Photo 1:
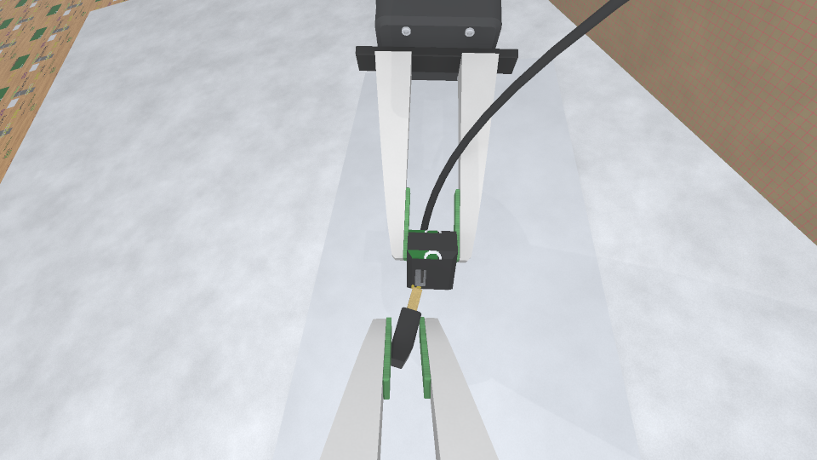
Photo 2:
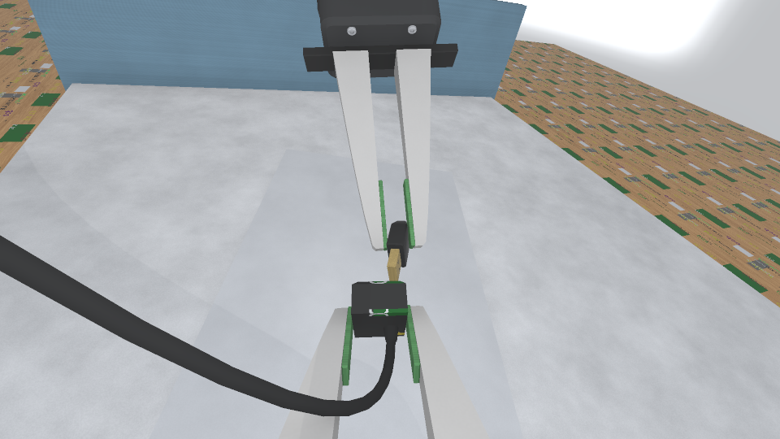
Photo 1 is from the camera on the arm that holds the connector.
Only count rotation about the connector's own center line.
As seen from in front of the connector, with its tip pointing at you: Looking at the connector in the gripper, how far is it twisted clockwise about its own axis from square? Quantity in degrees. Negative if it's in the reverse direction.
-6.8

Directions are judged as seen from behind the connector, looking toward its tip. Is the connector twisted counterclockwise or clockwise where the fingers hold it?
clockwise

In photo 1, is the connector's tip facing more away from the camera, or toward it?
away

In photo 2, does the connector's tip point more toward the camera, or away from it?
toward
